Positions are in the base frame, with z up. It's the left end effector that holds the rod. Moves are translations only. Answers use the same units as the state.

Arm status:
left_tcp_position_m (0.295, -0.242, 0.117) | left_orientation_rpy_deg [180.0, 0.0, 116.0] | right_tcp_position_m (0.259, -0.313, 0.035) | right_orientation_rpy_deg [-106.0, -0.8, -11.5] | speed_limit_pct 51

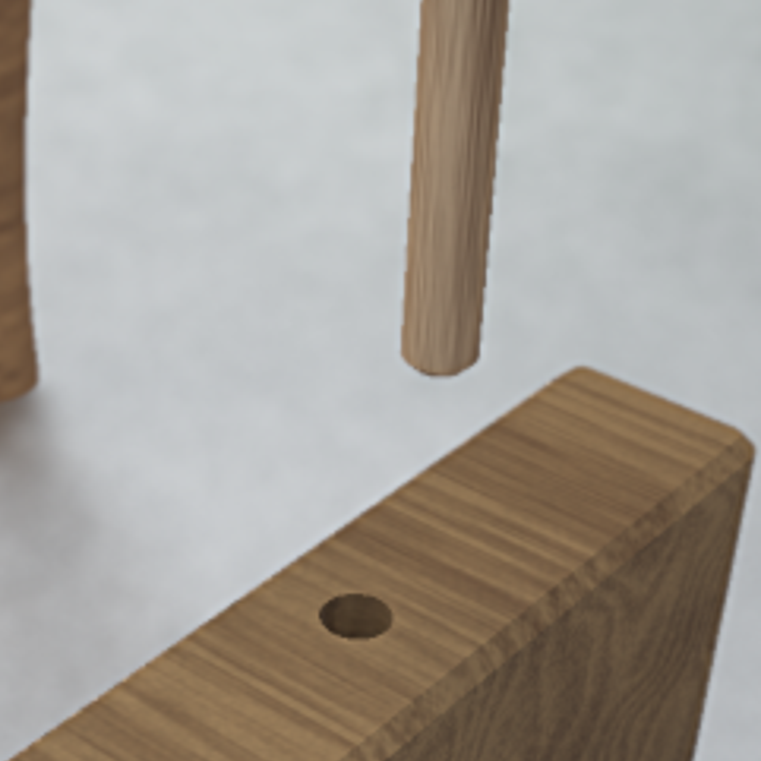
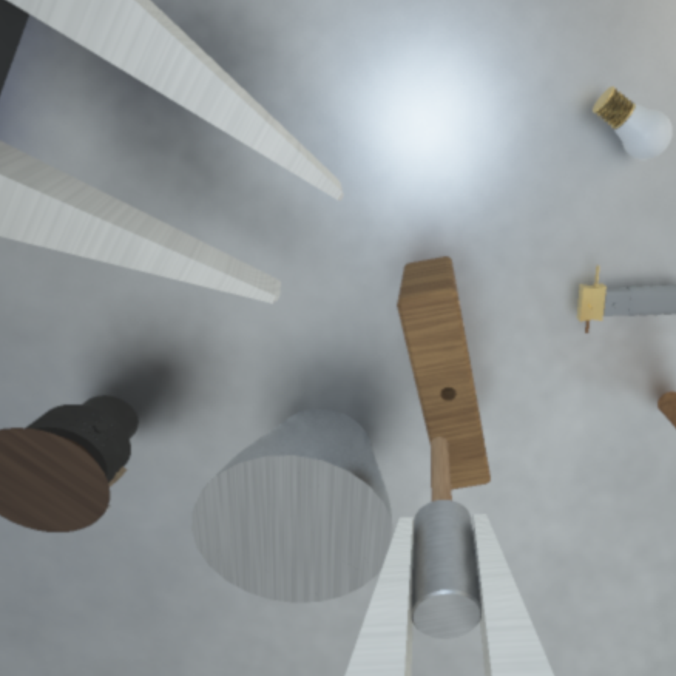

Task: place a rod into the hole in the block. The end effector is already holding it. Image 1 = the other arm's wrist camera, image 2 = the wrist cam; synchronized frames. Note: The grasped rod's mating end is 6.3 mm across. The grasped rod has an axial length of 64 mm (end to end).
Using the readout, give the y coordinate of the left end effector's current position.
-0.242
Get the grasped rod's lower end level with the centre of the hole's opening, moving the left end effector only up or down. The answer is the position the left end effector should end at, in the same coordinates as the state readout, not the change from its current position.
(0.295, -0.242, 0.090)
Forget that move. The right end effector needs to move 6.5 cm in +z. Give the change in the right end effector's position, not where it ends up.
(0.000, 0.000, 0.065)
